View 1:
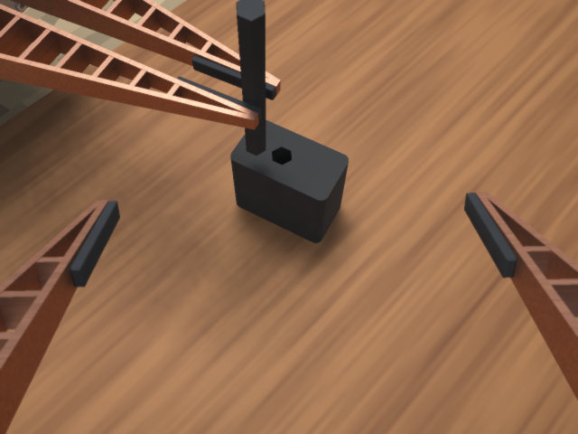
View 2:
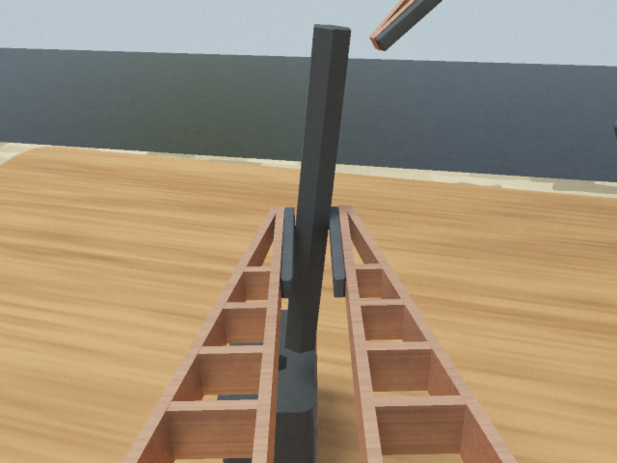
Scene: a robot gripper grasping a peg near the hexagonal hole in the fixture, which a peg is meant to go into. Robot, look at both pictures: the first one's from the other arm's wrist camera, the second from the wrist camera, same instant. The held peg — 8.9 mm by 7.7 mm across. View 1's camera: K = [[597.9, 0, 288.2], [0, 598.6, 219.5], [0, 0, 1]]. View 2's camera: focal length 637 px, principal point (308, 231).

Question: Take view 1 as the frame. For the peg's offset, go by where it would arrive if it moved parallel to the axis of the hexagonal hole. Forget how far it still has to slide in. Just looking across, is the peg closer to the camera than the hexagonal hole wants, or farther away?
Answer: closer
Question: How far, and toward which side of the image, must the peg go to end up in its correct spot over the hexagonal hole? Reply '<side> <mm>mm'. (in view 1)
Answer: right 10.3mm
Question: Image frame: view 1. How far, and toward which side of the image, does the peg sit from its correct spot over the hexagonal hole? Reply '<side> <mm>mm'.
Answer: left 10.3mm
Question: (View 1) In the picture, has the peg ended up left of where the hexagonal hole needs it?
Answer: Yes
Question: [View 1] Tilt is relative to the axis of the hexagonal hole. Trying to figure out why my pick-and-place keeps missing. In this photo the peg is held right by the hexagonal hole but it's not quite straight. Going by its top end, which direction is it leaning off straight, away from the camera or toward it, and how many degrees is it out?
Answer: Toward the camera, 8°
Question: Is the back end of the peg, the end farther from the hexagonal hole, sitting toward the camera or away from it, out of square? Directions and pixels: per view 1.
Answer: Toward the camera
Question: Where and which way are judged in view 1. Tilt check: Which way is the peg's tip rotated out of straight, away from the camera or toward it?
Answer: The tip is rotated 8° away from the camera.
